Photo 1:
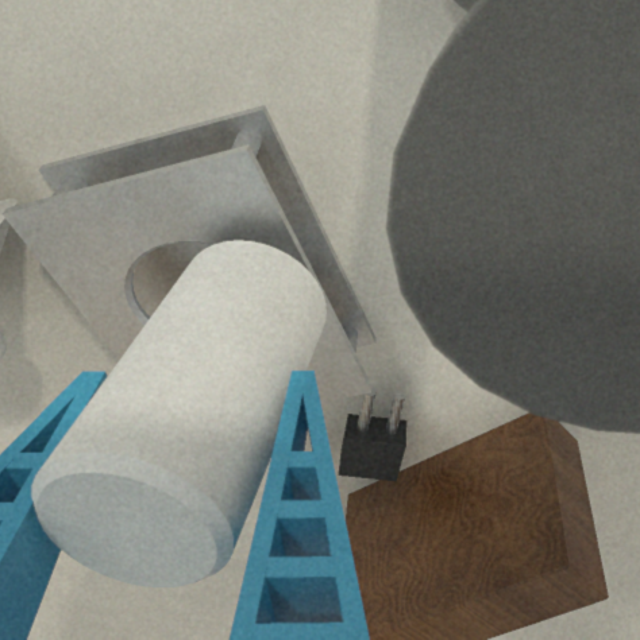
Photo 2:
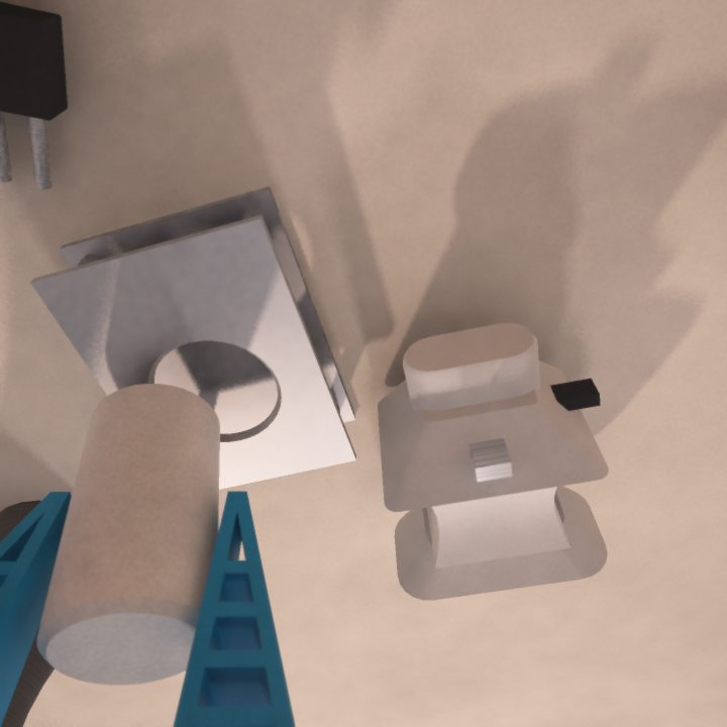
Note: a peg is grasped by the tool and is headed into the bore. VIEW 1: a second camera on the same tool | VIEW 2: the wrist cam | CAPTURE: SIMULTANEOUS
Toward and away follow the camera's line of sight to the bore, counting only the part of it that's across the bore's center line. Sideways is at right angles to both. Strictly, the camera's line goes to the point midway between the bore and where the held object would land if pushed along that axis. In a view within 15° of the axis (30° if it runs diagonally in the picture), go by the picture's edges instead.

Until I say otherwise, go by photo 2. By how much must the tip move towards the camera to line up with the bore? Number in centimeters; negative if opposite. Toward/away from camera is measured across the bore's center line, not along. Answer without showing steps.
1.00

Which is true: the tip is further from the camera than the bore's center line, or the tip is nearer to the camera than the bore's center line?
further

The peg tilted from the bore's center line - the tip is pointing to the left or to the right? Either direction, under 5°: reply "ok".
left

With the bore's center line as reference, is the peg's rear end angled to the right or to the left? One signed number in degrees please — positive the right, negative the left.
9

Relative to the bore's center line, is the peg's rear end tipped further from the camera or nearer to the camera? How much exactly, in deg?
1° further
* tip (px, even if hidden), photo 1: (258, 295)
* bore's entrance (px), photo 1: (201, 299)
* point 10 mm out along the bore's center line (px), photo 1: (189, 333)
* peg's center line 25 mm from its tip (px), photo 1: (209, 383)
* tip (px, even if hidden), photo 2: (157, 424)
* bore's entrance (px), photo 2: (215, 394)
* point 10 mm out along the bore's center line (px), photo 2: (207, 422)
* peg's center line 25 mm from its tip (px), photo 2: (146, 510)
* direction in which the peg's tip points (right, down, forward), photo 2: [-0.16, -0.65, 0.75]
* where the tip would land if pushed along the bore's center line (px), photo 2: (162, 411)
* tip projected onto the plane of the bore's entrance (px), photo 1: (262, 280)
